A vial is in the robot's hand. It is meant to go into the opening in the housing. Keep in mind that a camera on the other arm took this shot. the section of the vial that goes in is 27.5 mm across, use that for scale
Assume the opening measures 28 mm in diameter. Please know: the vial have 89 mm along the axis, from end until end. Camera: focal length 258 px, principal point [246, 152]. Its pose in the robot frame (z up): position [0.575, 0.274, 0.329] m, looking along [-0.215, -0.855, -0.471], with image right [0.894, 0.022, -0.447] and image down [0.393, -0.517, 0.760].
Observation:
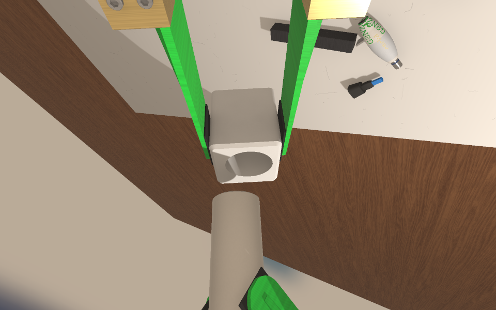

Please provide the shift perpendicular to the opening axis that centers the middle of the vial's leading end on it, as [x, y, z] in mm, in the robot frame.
[6.9, 11.5, -4.5]
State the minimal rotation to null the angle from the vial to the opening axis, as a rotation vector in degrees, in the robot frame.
[-2, 1, 1]
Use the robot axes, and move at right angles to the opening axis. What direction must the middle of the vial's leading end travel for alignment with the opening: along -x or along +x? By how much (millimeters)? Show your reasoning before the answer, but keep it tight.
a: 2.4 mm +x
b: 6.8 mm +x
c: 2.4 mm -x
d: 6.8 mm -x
Move right ≈ 8.5 mm, along [0.87, 0.02, -0.49]
Move farther from the camera ≈ -11.3 mm, along [0.05, -1.00, 0.04]
x: 8.5 × 0.87 + -11.3 × 0.05 = 6.8 mm
=> b
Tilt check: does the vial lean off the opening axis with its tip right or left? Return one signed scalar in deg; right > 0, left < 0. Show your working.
Tip at [236, 199]
50 mm back along its center line: [237, 296]
If it were straight, that would be at [238, 295]
The difference has a component of 1.1 px left
At about 2.07 px/mm, that's 1.1 / 2.07 = 0.5 mm
Its rear end leans asin(0.5 / 50) = 1° that way, so its tip points right
=> 1
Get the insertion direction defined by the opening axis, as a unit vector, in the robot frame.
[-0.49, -0.05, -0.87]
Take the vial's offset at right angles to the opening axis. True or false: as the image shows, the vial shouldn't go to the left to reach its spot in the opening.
True
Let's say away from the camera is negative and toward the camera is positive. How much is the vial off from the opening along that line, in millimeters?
-11.3 mm
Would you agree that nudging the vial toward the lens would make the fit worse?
No
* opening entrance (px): [249, 164]
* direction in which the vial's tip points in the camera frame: [-0.04, -0.85, 0.53]
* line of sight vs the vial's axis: 68 deg
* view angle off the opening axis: 59 deg
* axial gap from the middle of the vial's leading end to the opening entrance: 16.3 mm
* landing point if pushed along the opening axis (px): [235, 175]
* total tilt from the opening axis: 2 deg
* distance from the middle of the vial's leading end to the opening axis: 14.2 mm
